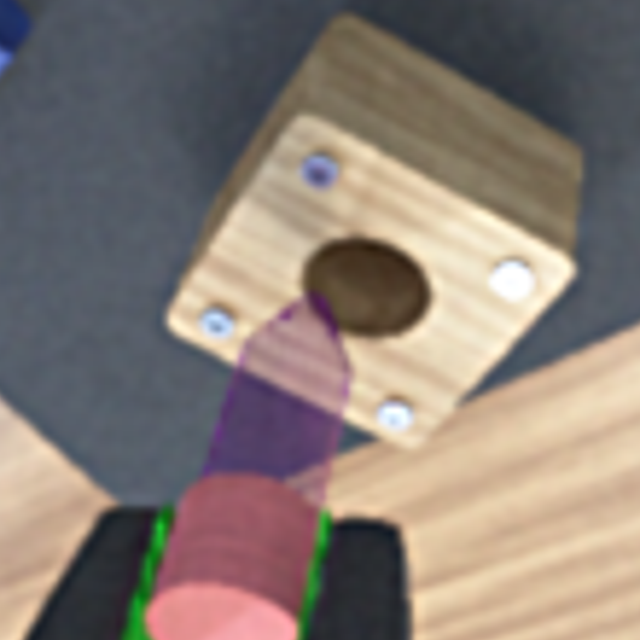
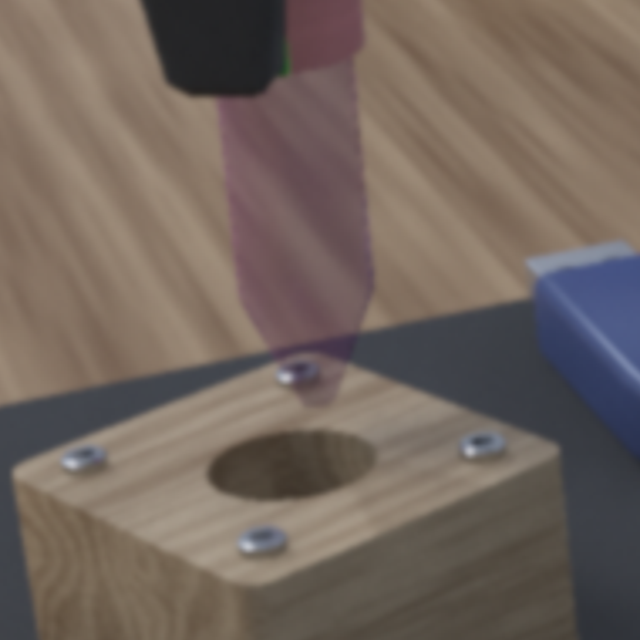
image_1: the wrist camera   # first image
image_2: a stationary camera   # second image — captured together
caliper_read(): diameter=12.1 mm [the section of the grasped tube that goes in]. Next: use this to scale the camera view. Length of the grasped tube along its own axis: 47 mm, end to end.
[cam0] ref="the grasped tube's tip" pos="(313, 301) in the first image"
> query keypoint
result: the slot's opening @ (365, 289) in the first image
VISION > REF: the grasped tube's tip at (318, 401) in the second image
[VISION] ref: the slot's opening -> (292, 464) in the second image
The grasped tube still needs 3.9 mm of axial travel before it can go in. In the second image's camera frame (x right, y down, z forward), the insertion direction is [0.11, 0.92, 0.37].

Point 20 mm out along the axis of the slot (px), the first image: (334, 414)
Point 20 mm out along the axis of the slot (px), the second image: (265, 255)
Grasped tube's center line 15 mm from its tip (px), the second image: (302, 247)
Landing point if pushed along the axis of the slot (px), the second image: (323, 440)
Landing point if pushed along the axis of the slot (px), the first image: (320, 279)

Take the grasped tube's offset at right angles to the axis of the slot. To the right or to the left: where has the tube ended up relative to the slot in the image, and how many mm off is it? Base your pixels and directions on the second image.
To the right, 3.0 mm

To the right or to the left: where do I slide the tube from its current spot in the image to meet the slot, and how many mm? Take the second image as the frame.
To the left, 3.0 mm

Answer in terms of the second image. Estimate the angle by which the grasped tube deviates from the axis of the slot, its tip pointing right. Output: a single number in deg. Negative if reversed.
-1

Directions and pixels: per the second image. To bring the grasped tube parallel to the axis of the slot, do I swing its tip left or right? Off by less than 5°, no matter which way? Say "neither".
neither

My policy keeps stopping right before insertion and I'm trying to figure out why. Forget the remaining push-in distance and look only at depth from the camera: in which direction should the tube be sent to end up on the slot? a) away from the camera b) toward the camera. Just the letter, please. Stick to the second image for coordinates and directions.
b

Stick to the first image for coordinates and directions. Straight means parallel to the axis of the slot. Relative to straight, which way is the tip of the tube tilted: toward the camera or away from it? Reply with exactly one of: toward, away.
away

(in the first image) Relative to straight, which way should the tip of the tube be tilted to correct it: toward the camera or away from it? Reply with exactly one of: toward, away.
toward
